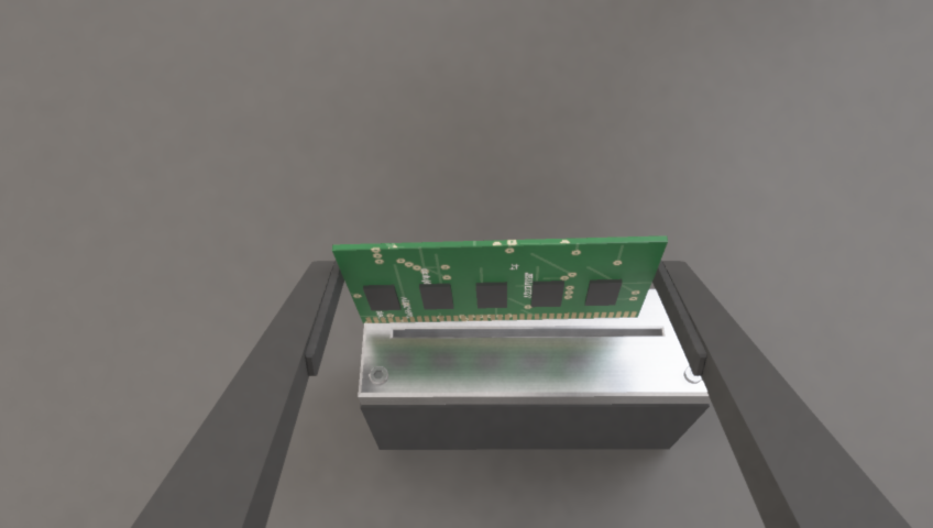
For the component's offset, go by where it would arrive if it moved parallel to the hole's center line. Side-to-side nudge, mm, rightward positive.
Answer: 8.2 mm
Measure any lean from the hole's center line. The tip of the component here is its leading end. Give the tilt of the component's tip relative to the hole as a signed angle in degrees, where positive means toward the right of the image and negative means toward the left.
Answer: +2°
